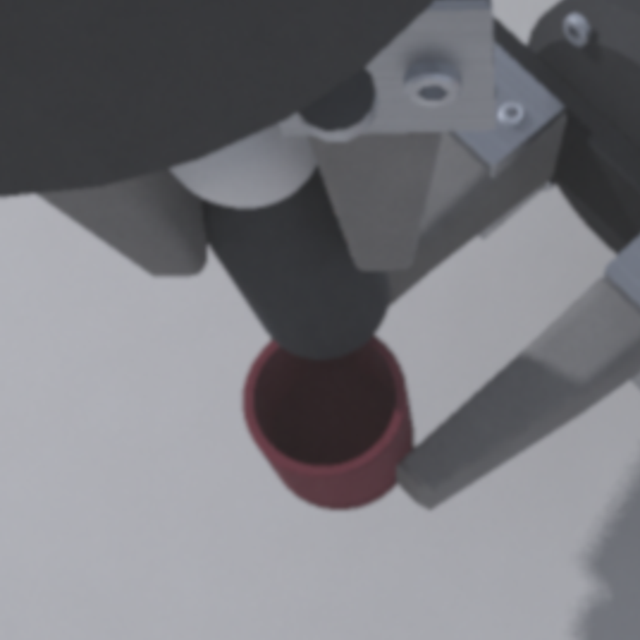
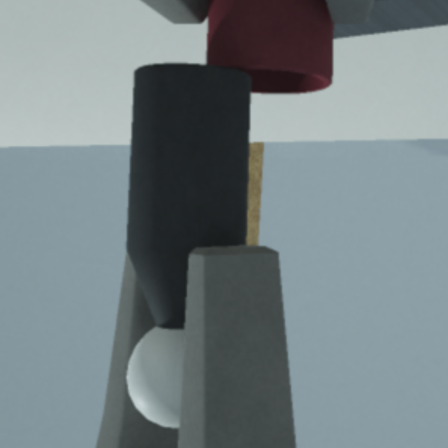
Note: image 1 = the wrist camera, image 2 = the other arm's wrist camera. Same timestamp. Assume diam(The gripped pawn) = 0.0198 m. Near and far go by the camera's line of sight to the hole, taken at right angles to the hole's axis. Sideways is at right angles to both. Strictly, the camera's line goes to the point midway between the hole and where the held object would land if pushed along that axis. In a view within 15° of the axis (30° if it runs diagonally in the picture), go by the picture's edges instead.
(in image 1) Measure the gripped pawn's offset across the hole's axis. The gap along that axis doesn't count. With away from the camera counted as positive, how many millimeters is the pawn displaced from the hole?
14.5 mm
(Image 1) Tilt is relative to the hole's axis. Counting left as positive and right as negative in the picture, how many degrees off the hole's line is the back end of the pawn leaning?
3°
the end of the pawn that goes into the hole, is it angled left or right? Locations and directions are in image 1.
right
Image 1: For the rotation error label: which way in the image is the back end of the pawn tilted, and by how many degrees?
Left, 3°
